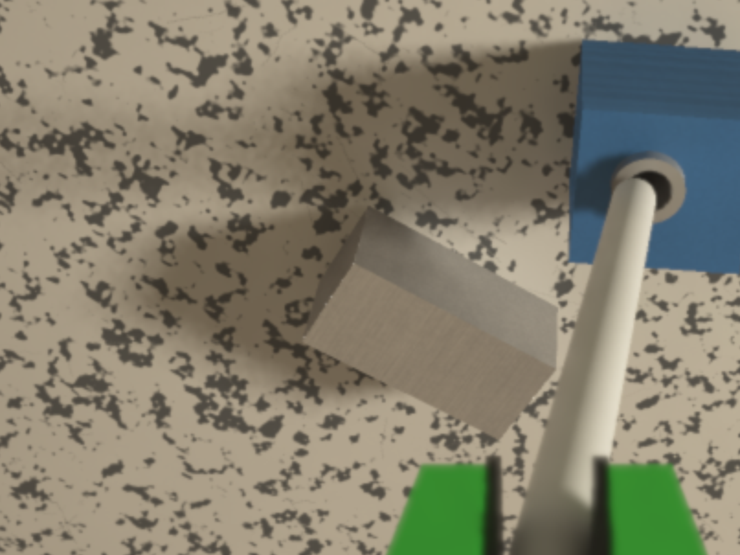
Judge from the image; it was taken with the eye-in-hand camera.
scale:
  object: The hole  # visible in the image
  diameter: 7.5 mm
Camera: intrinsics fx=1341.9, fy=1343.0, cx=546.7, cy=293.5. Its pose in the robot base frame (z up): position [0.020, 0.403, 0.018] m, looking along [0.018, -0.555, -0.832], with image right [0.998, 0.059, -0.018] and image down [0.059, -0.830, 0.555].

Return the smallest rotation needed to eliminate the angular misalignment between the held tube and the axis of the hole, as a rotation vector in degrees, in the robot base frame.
[13, 7, 0]
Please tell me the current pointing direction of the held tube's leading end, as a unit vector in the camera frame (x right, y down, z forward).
[0.13, -0.35, 0.93]
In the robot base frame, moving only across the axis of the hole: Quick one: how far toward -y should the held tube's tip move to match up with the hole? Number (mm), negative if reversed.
-1.0
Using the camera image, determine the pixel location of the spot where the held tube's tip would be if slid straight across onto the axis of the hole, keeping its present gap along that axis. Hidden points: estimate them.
x=648, y=195
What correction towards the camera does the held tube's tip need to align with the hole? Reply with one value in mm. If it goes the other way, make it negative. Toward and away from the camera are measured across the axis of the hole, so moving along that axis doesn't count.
0.6
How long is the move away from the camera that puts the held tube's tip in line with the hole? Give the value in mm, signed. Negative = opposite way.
-0.6
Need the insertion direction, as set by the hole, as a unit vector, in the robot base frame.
[0.00, 0.00, -1.00]
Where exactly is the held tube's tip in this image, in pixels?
x=634, y=199
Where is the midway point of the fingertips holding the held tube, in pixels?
x=546, y=523
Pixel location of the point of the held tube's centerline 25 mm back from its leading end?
x=622, y=247
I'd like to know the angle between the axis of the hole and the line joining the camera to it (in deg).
29
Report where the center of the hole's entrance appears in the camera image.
x=648, y=191
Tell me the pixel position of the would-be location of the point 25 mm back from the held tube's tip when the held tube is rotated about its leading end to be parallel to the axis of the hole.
x=640, y=284
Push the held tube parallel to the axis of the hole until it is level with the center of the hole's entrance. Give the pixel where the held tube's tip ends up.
x=633, y=196
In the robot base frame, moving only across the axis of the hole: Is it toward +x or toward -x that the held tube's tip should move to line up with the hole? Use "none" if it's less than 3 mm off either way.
none
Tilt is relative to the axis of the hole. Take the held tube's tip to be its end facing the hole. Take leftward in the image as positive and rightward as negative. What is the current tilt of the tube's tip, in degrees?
-5°
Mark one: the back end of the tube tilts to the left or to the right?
left
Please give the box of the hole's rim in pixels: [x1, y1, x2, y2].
[625, 171, 671, 211]
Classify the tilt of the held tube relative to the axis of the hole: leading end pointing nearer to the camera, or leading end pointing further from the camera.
further
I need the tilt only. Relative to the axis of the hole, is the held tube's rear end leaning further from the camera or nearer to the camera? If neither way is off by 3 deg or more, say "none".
nearer
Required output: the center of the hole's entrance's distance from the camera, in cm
21.9 cm
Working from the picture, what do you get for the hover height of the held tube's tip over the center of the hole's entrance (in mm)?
1.0
